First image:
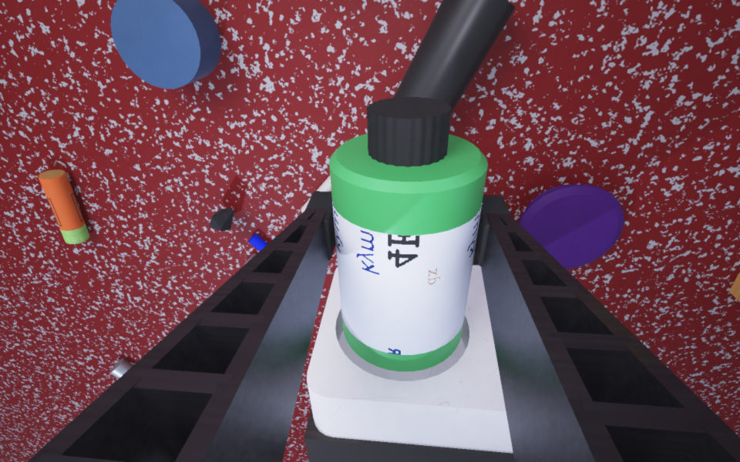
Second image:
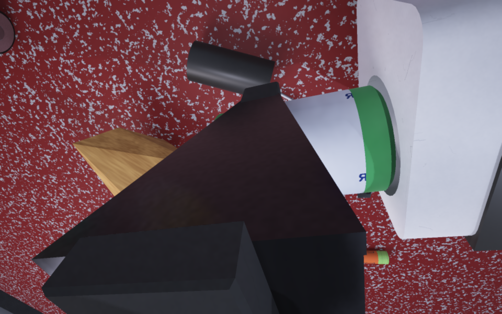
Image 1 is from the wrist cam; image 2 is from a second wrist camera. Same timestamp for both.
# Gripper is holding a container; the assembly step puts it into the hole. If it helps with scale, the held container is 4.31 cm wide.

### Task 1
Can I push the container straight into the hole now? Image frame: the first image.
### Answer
Yes. It's lined up and straight, so slide it straight in.
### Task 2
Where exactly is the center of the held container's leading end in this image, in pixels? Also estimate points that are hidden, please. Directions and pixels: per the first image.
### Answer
(401, 325)
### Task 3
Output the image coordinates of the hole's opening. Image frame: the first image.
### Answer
(401, 323)
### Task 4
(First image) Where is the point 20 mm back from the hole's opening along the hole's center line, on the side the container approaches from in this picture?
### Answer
(402, 282)
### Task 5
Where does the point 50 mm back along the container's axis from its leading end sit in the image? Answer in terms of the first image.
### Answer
(405, 207)
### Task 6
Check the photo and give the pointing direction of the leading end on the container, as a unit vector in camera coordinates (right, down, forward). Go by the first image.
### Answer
[0.03, 0.85, 0.53]
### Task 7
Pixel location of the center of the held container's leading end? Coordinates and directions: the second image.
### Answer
(379, 137)
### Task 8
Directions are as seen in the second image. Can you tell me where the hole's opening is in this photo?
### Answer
(379, 136)
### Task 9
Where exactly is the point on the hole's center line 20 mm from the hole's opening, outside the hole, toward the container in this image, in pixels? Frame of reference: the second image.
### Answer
(329, 143)
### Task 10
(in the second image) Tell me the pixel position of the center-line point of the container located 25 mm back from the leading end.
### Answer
(317, 146)
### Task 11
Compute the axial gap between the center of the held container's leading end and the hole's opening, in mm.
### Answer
0.2 mm
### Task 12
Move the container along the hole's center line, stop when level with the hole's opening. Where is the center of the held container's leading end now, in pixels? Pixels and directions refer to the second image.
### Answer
(380, 137)
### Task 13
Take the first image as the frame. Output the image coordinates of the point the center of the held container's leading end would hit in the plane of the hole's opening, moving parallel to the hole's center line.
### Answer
(401, 325)
